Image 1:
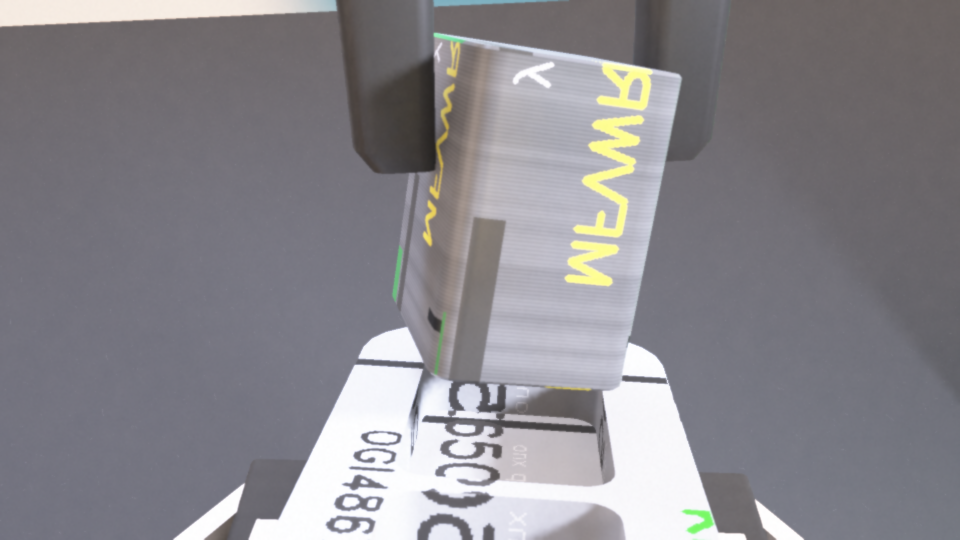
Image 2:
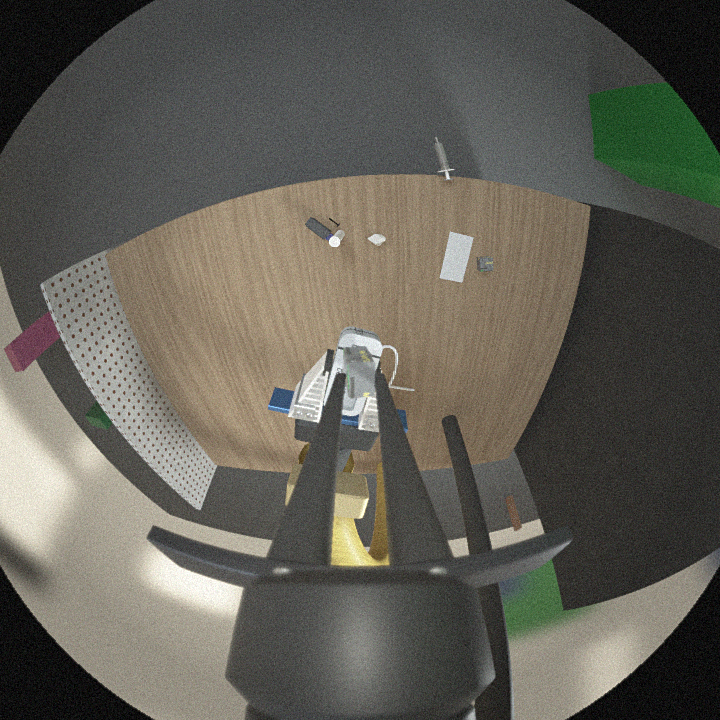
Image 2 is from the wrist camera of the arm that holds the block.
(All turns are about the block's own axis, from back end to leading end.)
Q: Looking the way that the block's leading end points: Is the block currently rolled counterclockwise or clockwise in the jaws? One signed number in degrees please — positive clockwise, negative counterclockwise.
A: 0
